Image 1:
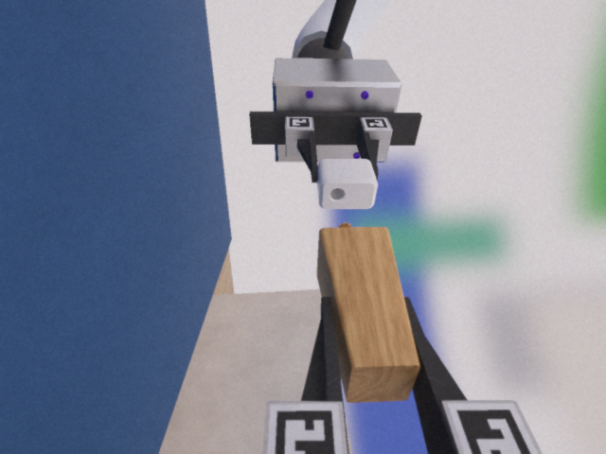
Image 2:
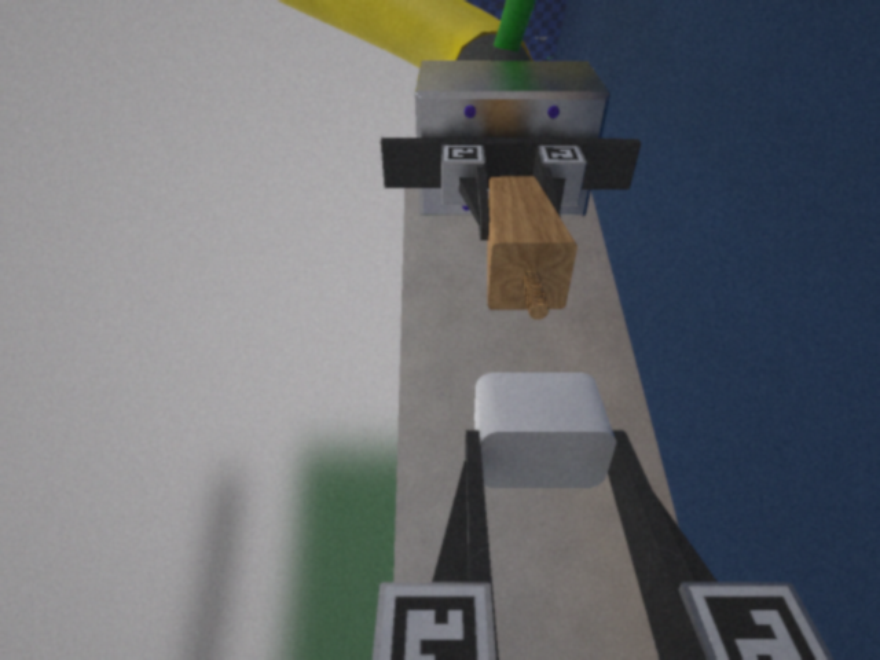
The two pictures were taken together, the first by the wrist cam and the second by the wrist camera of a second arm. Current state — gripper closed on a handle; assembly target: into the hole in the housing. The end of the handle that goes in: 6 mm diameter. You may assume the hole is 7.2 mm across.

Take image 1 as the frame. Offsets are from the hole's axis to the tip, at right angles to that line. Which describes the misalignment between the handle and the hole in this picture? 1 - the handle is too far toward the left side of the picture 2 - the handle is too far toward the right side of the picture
2
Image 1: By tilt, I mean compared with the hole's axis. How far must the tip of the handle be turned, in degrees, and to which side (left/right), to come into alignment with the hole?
2 degrees, right
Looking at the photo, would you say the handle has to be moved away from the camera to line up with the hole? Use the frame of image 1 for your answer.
Yes
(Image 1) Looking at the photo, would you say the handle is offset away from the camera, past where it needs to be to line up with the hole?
No
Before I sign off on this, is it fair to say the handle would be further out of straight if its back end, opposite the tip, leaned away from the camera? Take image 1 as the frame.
No
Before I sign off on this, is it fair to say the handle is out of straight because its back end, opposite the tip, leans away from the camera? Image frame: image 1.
No
